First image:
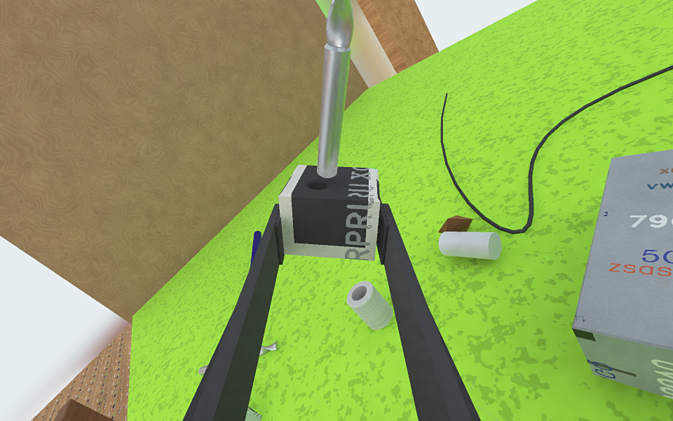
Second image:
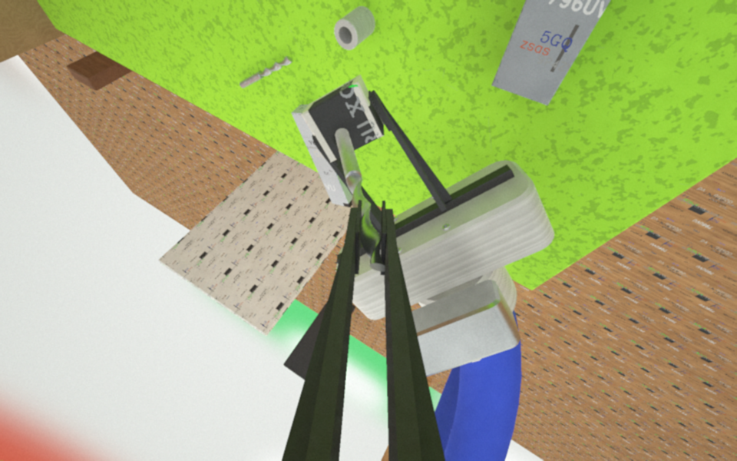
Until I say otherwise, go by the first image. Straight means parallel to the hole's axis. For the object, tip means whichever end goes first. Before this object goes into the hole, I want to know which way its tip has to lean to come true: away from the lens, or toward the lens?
Toward the lens

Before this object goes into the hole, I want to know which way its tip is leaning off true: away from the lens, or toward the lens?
Away from the lens

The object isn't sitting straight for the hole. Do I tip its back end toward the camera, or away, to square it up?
Away

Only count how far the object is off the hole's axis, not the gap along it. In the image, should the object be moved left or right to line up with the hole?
Left

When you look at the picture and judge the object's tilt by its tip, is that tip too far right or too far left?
The tip is too far left.

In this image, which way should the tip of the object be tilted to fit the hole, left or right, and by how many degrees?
Right, 4 degrees

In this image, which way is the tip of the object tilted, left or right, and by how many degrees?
Left, 4 degrees

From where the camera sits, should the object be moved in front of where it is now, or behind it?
in front

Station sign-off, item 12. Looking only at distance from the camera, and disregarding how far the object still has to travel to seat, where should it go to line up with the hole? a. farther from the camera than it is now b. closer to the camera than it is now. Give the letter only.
b
